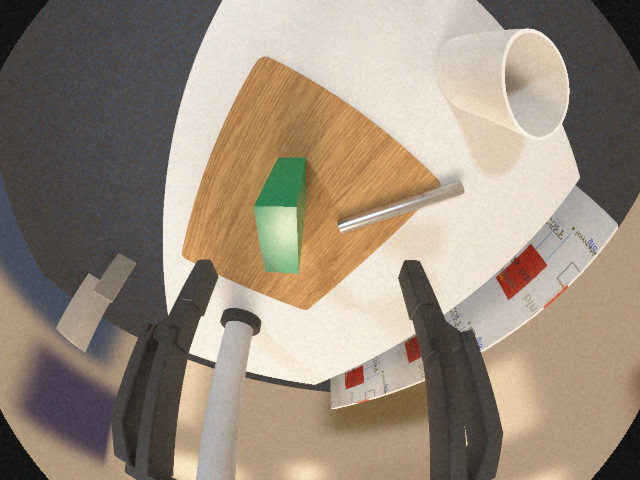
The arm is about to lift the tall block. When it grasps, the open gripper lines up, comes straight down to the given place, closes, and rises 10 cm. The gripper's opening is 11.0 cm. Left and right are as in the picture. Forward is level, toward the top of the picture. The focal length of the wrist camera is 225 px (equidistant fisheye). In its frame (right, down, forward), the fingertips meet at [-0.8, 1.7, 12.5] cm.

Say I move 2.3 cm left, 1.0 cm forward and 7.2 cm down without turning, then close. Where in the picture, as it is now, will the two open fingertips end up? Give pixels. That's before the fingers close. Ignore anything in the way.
[218, 197] and [350, 193]

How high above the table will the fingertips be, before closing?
7.7 cm

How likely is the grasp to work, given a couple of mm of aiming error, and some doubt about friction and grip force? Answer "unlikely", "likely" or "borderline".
likely

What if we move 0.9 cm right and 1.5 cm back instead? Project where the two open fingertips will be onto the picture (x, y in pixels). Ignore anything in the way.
[234, 284] and [407, 284]

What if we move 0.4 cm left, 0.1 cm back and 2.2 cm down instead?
[221, 245] and [385, 245]
